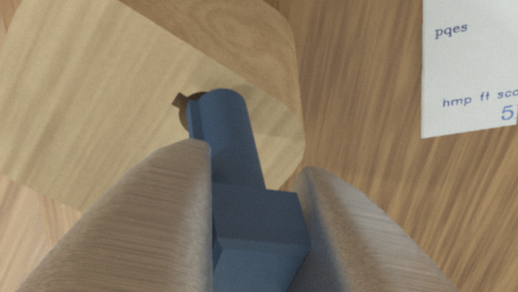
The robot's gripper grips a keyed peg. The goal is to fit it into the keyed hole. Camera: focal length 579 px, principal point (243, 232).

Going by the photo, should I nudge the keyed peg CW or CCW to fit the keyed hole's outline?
Nudge it 18° CW.
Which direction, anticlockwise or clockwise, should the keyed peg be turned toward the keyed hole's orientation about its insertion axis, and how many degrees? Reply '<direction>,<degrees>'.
clockwise,18
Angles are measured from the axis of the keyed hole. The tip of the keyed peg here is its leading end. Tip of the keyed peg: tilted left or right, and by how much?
Left by 10°
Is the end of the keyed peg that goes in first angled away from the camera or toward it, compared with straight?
toward
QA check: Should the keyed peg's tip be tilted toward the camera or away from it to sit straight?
The tip should be tilted 4° away from the camera.
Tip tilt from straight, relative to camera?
4° toward the camera.
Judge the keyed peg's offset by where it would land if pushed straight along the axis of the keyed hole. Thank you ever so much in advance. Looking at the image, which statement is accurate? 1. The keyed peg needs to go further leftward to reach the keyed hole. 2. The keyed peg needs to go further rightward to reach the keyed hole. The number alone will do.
1
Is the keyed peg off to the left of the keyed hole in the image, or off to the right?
It's off to the right.
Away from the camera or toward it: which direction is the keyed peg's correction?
Away from the camera.
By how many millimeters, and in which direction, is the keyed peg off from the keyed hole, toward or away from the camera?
3 mm toward the camera
